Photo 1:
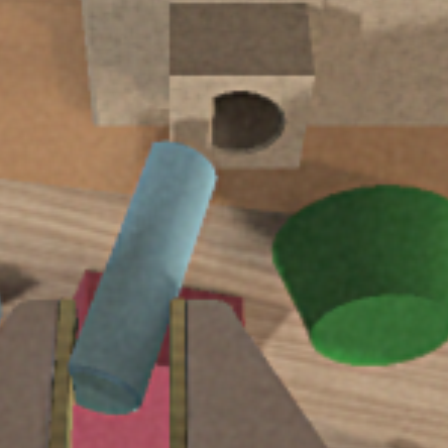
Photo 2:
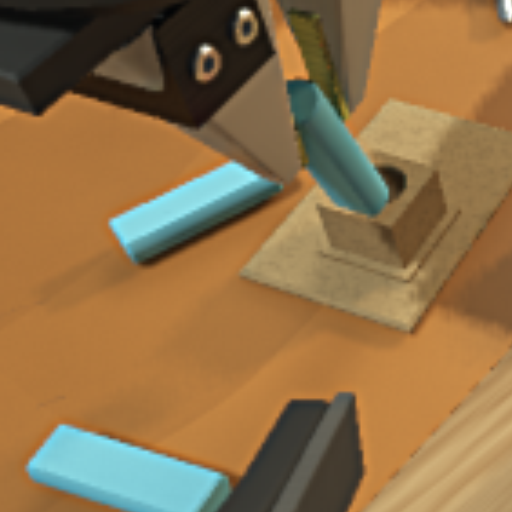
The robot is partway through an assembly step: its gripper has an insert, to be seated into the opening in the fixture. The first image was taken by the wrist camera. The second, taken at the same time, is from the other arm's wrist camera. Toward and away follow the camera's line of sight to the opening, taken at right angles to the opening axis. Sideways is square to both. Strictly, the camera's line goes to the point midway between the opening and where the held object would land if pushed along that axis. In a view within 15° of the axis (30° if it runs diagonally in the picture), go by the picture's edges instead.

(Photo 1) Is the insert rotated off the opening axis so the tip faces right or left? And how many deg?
Right, 16°
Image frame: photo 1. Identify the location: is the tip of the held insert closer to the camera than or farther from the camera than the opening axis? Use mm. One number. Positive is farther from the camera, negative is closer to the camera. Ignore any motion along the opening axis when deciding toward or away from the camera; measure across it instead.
2
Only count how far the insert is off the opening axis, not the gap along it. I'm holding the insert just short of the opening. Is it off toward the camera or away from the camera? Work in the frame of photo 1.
It's off away from the camera.
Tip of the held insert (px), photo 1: (177, 166)
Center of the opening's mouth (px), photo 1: (238, 124)
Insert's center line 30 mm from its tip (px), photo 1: (102, 373)
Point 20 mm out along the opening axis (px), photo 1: (245, 256)
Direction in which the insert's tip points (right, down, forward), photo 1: [0.27, -0.80, 0.53]
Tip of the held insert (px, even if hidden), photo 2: (362, 199)
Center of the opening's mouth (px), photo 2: (376, 185)
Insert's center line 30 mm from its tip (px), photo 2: (296, 111)
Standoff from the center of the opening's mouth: 4 mm
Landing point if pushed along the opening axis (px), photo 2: (368, 216)
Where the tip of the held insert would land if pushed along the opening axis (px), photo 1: (177, 140)
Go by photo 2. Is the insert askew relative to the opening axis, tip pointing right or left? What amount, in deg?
Right, 11°
